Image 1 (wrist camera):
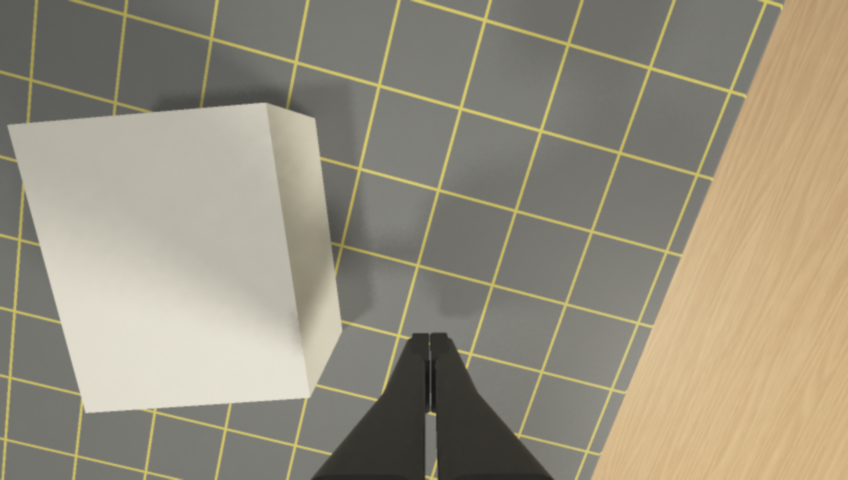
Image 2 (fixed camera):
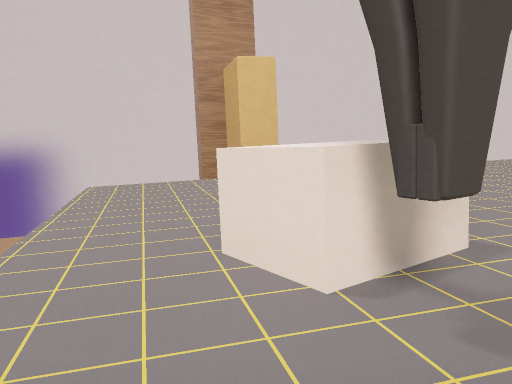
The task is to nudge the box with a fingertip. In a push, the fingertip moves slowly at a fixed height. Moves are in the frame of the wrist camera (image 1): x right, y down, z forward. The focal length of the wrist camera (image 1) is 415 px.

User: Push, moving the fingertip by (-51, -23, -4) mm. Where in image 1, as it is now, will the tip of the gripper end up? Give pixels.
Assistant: (272, 290)

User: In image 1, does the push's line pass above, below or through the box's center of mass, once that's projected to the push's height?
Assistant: Through it

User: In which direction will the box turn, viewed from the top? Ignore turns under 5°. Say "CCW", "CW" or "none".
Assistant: none

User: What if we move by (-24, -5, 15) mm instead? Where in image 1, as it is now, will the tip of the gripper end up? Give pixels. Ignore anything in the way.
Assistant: (365, 331)

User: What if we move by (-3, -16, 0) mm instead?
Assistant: (420, 310)

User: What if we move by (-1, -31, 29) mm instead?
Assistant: (425, 259)

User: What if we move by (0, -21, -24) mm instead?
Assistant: (431, 305)

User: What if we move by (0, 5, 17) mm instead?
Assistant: (428, 357)

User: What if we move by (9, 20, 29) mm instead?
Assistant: (451, 385)
